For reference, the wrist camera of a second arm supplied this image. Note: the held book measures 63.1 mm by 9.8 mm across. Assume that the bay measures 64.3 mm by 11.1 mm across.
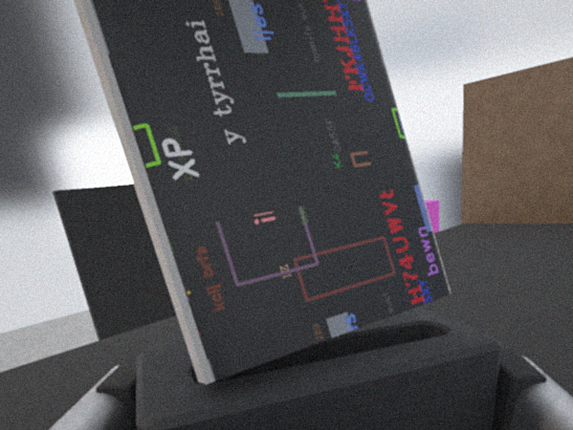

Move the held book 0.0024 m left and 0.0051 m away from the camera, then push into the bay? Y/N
No. Swing the held book's rear end 16° right and 14° toward the camera, pivoting on its tip. Twist it 7° clockwise, as seen from its rear end. Then make that move, and slide it straight in.
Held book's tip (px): [341, 331]
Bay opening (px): [331, 346]
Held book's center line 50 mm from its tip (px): [274, 108]
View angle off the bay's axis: 68°
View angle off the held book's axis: 84°
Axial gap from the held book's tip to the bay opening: 0.0056 m
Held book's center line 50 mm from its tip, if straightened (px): [336, 73]
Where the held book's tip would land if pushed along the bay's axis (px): [342, 355]
